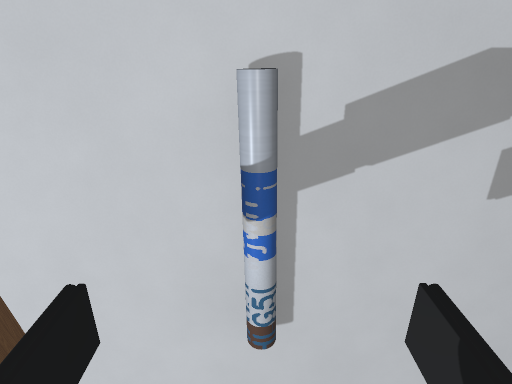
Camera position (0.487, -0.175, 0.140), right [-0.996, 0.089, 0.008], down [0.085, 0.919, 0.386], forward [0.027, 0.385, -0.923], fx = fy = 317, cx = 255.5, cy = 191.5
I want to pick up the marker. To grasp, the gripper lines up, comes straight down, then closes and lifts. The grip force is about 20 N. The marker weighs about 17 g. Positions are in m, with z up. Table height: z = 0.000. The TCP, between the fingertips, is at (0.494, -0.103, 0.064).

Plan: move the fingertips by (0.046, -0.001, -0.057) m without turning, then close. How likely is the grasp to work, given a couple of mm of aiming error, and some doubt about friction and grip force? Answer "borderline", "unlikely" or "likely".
unlikely

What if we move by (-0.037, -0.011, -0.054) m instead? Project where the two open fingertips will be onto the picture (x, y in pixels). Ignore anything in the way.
(223, 200) and (439, 200)

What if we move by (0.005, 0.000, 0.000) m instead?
(79, 314) and (395, 313)

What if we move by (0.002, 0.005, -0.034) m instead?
(131, 263) and (368, 263)

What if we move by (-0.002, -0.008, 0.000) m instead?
(93, 292) and (420, 291)
